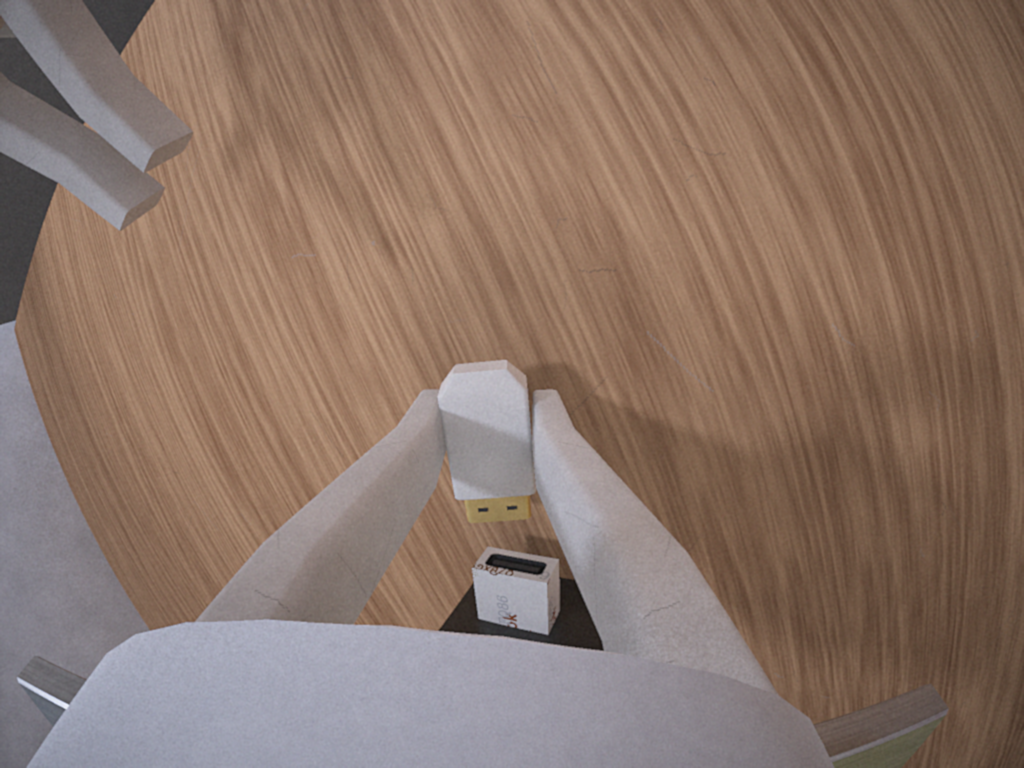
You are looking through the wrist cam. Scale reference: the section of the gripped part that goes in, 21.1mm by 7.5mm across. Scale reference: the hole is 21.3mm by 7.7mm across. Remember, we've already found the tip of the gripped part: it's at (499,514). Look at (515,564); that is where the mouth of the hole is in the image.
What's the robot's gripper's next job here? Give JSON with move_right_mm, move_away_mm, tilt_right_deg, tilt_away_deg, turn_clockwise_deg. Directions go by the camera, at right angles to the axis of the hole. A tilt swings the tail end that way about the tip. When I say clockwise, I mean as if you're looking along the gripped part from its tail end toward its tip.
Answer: {"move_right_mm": 4.2, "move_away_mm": -2.3, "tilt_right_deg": 2, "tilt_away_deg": 5, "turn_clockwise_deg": 22}
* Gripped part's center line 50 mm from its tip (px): (481,374)
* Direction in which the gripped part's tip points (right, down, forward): [0.09, 0.92, 0.38]
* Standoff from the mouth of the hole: 19.5 mm
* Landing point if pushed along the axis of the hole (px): (503,561)
